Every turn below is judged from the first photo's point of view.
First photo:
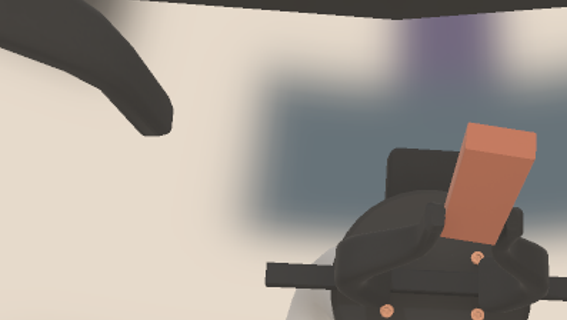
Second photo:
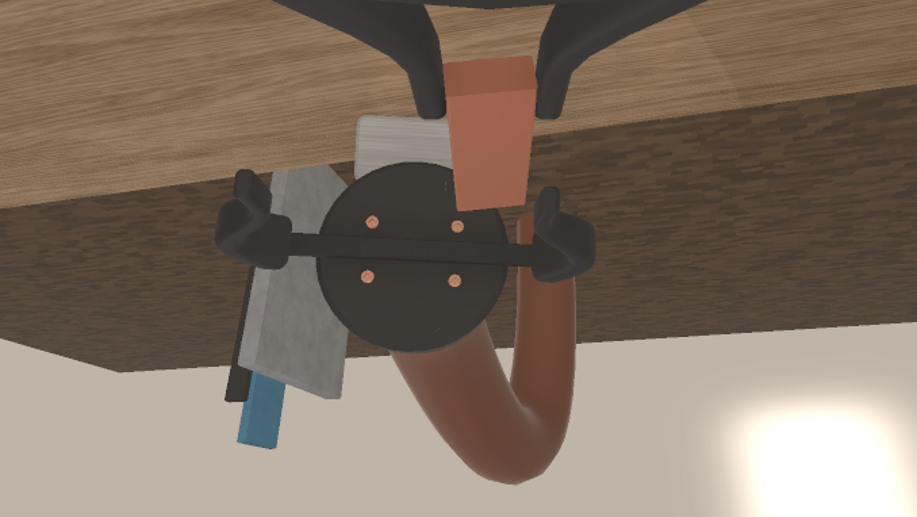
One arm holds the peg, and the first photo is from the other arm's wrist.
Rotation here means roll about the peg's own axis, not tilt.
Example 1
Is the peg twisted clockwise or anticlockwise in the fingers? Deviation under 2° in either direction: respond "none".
clockwise
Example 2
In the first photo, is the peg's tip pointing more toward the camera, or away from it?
toward
